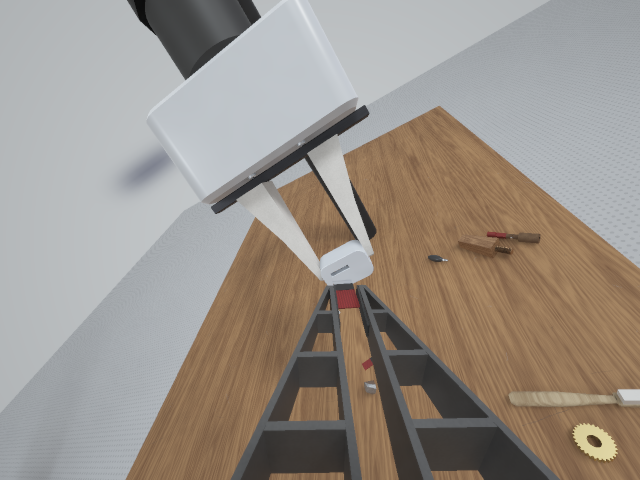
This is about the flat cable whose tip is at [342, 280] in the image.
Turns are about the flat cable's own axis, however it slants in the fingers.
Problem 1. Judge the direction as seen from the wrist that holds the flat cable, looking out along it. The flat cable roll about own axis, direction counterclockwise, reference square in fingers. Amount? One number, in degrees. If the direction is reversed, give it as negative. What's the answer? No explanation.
2
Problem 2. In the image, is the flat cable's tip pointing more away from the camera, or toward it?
Away
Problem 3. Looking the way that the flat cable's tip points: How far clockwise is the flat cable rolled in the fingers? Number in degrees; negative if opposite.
-2
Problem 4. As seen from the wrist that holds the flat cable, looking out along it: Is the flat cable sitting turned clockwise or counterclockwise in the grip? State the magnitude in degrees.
2 degrees counterclockwise
